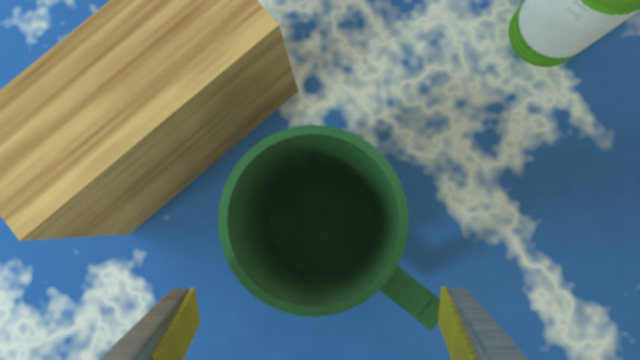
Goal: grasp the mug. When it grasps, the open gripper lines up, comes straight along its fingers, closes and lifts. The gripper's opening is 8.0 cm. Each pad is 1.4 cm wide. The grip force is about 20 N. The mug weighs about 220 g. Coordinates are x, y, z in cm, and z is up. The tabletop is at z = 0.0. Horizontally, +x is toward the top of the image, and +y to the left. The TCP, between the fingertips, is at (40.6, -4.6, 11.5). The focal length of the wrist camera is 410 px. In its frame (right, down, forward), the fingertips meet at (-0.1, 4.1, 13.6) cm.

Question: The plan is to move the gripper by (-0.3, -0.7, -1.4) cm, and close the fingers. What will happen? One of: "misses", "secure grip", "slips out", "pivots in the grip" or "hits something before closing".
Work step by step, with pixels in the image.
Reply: Open fingertips: (230, 306) and (450, 305)
Their height above the table: 10.0 cm
Way in: clear.
The fingers overlap it by 0.3 cm from their tips.
They meet a corner or a slope.
That's too steep for friction to hold.
Answer: slips out

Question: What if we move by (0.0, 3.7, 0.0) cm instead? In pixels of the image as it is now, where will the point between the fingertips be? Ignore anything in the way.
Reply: (207, 304)

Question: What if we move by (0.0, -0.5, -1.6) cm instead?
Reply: (333, 296)
